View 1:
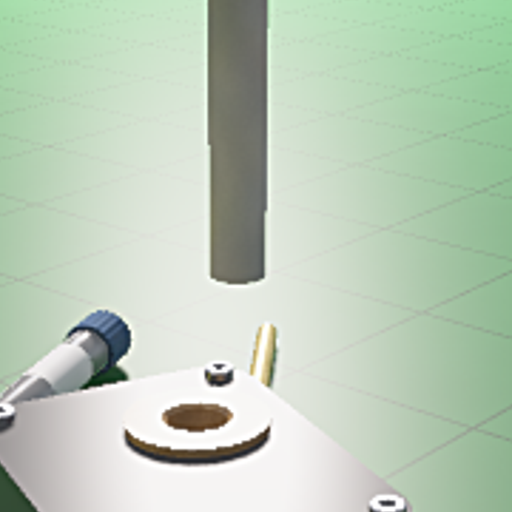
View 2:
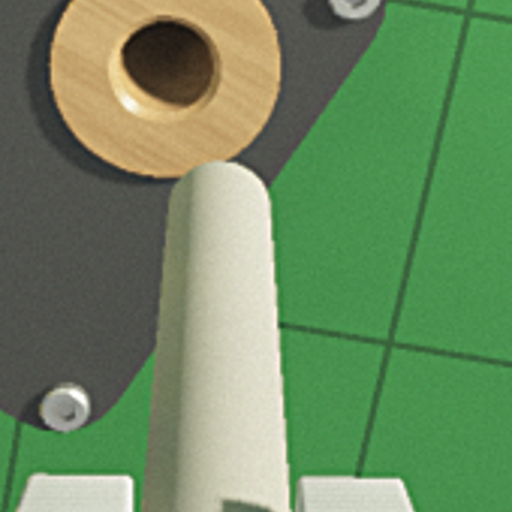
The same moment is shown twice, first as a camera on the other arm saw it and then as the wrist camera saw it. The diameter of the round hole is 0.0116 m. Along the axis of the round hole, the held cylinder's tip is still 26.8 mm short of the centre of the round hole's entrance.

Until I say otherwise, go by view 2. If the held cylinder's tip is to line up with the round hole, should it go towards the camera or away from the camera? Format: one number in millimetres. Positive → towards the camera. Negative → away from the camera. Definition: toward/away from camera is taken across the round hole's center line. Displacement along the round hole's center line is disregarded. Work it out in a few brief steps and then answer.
View 2: leading end at (219, 208), round hole at (165, 69)
View 1: leading end at (237, 274), round hole at (197, 416)
Let g be the gap along the axis, d the offset away from view 2's camera, and s the offset to the right in view 2
s ≈ 6.6 mm
In view 2 it looks 13.3 mm out along the axis: 0.33 g + 0.94 d - 0.06 s = 13.3
In view 1 it looks 25.3 mm out along the axis: 0.91 g - 0.25 d + 0.33 s = 25.3
Solving: g = 26.8 mm, d = 5.2 mm
Answer: 5.2

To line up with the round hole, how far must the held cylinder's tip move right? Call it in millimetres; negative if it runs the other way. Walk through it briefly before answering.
Leading end at (219, 208), round hole at (165, 69)
Gap along the axis ≈ 26.8 mm
Pushed straight in, it lands at (218, 112)
Its miss has a component of 55.4 px right
Scale that way ≈ 8.37 px/mm
Offset = 55.4 / 8.37 = 6.6 mm
Answer: -6.6

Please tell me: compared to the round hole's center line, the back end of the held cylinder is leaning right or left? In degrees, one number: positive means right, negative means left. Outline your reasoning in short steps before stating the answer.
Leading end at (219, 208)
30 mm back along its center line: (217, 375)
If it were straight, that would be at (219, 368)
The difference has a component of 2.0 px left
At about 12.45 px/mm, that's 2.0 / 12.45 = 0.2 mm
Its back end leans asin(0.2 / 30) = 0° that way
Answer: 0

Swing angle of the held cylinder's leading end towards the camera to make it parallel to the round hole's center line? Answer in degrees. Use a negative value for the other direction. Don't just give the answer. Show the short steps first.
If it were straight, the held cylinder would be seen about 25° from end-on
It's seen about 26° from end-on
Its back end leans 26 - 25 = 1° away from the camera, so its leading end points towards the camera
Answer: -1

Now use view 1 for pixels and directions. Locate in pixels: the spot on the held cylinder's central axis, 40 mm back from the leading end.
(237, 52)

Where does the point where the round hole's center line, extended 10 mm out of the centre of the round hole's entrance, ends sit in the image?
(195, 366)

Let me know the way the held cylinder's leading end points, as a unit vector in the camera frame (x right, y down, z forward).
[0.00, 0.91, 0.42]

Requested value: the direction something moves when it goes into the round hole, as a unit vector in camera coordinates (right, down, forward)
[0.01, 0.92, 0.40]

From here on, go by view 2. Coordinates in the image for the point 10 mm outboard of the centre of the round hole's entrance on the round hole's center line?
(162, 99)

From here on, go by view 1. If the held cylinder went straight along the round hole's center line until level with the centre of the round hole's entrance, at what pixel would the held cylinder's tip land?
(239, 410)

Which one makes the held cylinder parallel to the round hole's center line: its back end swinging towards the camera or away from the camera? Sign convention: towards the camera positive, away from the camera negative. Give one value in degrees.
-1

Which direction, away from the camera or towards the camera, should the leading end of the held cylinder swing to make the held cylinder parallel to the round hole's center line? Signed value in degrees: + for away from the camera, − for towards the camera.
-1
